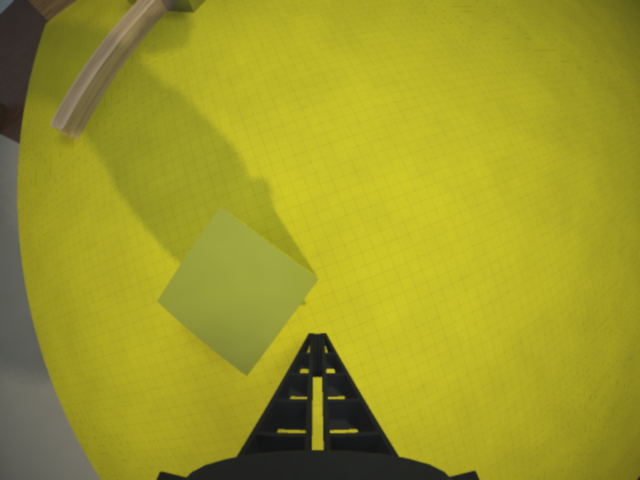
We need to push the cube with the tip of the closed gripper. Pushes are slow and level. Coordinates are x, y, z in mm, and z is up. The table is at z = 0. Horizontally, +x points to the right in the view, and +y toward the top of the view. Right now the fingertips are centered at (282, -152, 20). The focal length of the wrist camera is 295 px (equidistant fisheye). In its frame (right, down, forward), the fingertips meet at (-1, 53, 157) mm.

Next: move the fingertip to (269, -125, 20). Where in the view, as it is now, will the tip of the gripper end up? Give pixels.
(293, 287)

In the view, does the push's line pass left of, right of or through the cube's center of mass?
Right of it

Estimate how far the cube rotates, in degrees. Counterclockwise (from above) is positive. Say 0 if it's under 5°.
11

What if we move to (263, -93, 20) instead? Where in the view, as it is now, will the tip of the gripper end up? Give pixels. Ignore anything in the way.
(284, 230)

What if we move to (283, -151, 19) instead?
(320, 334)
